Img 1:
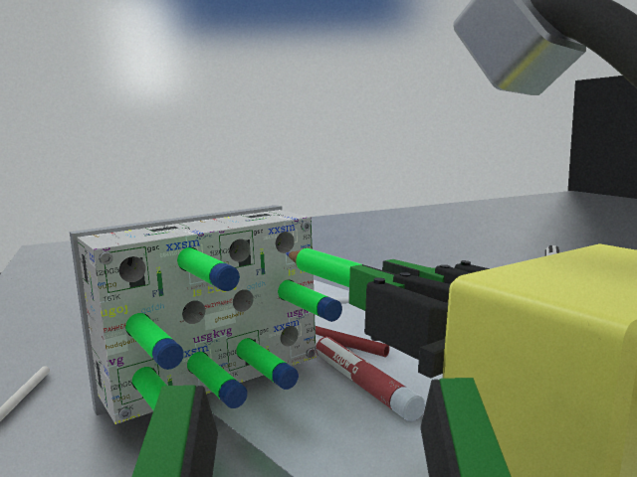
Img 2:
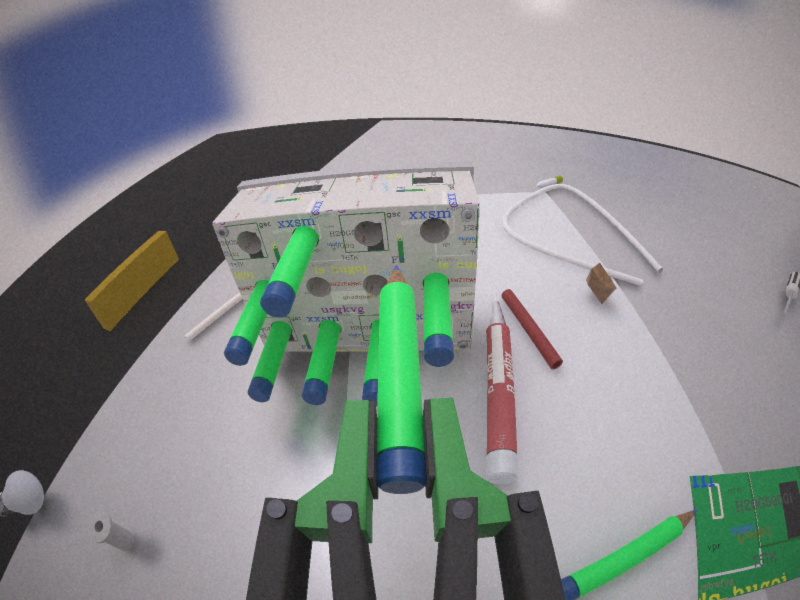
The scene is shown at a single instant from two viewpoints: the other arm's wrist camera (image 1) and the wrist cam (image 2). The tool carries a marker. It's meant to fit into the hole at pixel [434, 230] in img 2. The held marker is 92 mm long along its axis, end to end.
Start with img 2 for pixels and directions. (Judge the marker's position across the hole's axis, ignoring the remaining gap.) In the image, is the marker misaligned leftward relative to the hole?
Yes

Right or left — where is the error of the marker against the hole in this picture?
Left

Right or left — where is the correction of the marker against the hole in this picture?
Right

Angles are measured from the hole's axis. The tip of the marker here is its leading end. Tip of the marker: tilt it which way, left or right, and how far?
4° to the right

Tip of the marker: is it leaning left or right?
Left.
